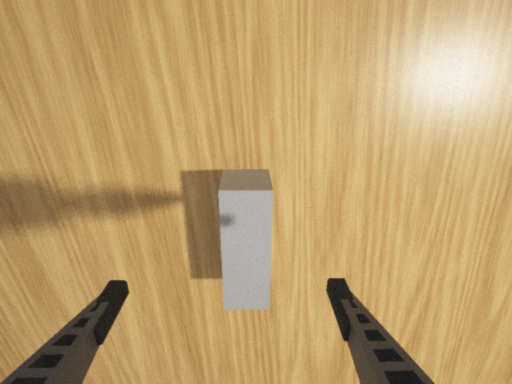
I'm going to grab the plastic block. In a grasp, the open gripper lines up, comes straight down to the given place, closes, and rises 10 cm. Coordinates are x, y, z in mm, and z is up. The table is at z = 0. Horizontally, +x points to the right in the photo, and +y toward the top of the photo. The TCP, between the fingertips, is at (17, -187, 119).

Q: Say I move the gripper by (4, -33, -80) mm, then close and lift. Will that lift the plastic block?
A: Yes.
